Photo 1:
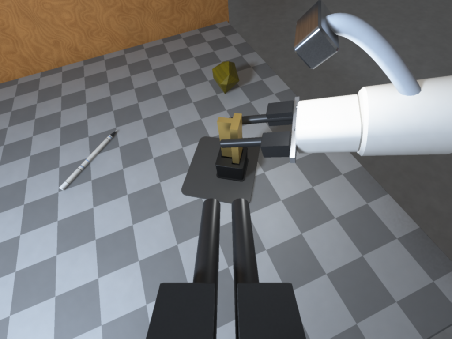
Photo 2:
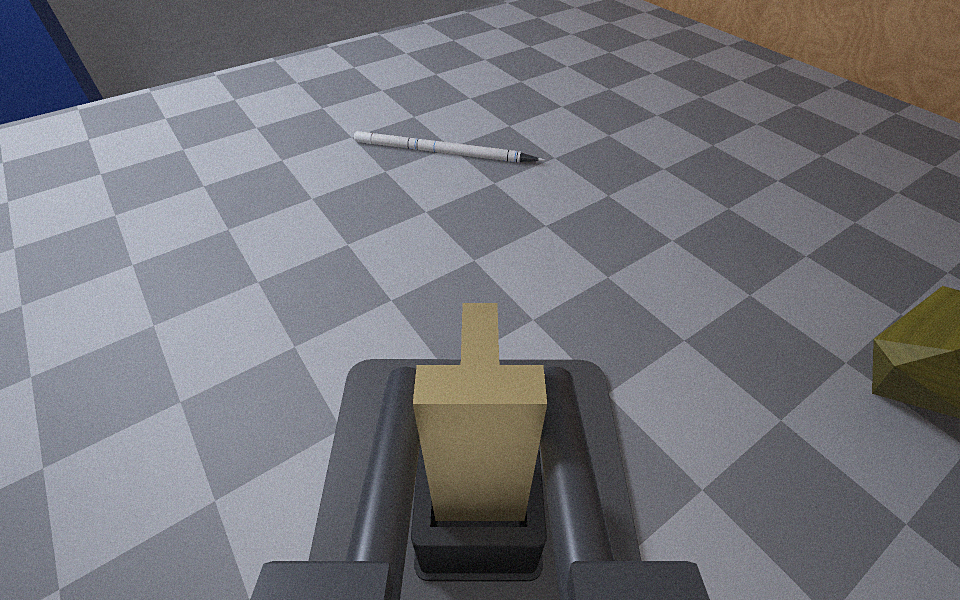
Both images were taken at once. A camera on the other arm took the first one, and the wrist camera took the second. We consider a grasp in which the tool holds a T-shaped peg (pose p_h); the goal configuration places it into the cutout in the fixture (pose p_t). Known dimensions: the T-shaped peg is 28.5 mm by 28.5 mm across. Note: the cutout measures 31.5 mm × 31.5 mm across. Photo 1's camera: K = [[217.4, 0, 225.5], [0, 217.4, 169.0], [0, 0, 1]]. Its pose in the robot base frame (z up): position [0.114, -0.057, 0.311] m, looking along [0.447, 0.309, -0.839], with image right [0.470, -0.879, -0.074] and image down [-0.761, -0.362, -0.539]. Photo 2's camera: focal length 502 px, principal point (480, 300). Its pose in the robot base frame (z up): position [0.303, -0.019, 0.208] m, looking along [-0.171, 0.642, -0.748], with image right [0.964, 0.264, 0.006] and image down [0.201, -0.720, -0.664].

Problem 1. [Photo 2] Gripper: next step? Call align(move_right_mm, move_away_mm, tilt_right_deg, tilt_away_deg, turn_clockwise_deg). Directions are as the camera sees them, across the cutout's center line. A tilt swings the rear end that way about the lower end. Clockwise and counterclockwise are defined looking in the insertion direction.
align(-0.3, 0.1, 0, 0, 0)

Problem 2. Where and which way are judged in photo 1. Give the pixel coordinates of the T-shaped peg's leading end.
(231, 154)

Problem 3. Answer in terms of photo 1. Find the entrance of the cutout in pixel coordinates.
(231, 155)

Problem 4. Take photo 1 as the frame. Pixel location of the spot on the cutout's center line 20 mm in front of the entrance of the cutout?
(231, 147)

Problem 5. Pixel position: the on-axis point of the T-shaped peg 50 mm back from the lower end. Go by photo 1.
(229, 133)

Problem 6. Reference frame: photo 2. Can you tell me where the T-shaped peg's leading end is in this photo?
(480, 477)

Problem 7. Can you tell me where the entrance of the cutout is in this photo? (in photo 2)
(478, 478)

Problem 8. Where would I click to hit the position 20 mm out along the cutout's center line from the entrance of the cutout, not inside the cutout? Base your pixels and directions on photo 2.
(479, 453)

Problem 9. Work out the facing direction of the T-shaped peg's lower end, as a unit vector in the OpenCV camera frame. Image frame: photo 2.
[0.00, 0.66, 0.75]

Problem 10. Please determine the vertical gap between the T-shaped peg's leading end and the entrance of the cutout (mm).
1.6 mm

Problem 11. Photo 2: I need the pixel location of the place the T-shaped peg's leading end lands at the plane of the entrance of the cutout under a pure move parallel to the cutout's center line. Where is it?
(479, 479)

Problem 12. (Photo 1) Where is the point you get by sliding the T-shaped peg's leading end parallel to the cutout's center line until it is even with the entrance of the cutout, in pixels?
(231, 155)
